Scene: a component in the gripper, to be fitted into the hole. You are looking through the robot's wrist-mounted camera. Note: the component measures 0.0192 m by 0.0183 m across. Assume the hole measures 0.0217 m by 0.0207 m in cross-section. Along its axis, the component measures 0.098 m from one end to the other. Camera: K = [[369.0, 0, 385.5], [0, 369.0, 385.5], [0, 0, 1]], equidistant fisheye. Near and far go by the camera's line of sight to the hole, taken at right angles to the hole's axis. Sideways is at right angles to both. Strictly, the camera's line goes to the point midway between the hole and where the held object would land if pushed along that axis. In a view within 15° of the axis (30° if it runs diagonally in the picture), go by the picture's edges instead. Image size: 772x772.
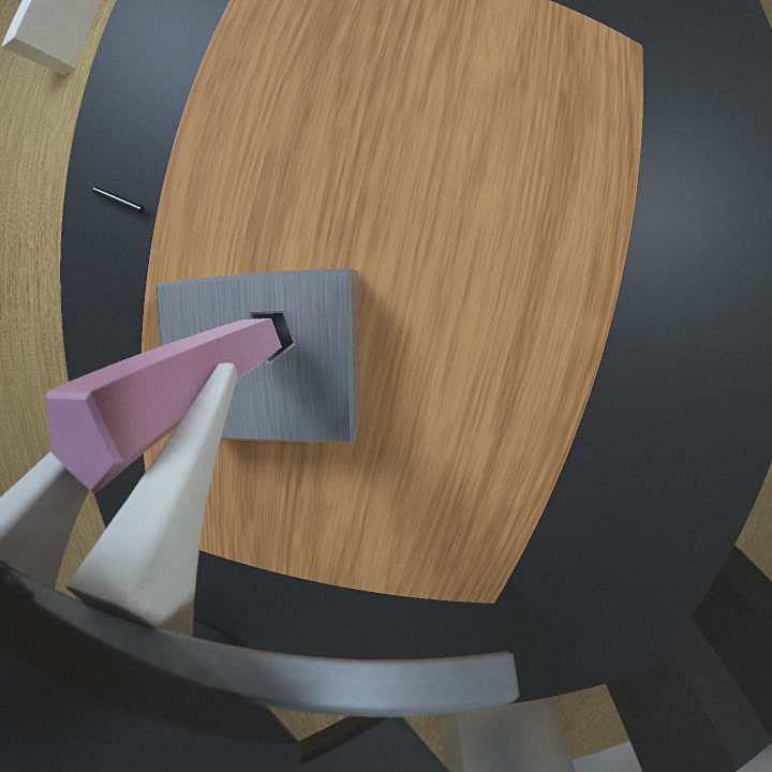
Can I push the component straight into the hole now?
Yes. It's lined up and straight, so guide it straight in.

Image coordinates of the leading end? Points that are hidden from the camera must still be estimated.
(258, 339)

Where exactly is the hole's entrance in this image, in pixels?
(267, 335)

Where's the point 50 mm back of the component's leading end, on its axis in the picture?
(199, 369)

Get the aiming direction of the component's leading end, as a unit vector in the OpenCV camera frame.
[0.00, -0.28, 0.96]

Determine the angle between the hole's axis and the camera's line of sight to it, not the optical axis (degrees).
20°

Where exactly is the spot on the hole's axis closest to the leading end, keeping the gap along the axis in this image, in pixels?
(258, 340)

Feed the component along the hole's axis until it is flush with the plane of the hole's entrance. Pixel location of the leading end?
(267, 335)
